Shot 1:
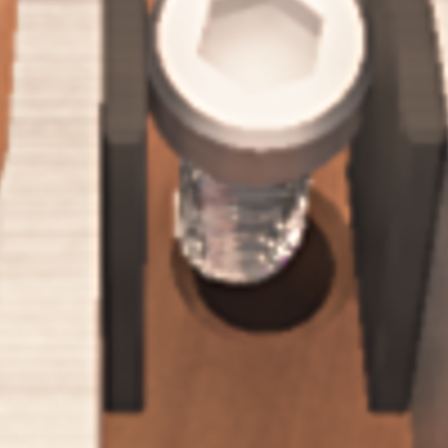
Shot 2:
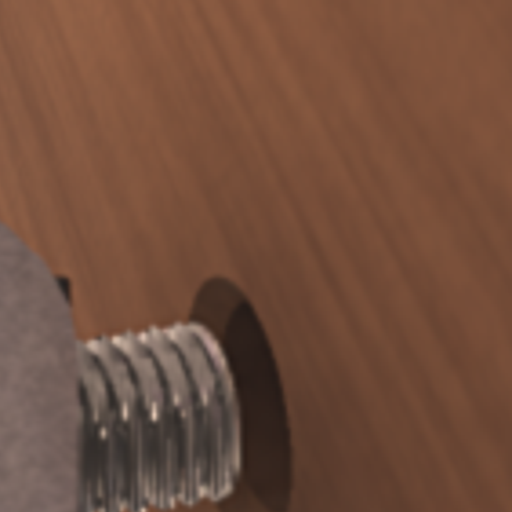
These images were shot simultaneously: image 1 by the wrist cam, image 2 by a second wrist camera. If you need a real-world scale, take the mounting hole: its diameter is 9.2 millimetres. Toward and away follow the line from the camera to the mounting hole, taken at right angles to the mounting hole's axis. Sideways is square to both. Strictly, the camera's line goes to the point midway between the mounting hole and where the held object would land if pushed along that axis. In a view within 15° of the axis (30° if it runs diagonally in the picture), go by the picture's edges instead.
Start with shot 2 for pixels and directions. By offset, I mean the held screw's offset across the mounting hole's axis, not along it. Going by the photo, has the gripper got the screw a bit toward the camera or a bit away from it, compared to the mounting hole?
A bit away from the camera, 2.6 mm.
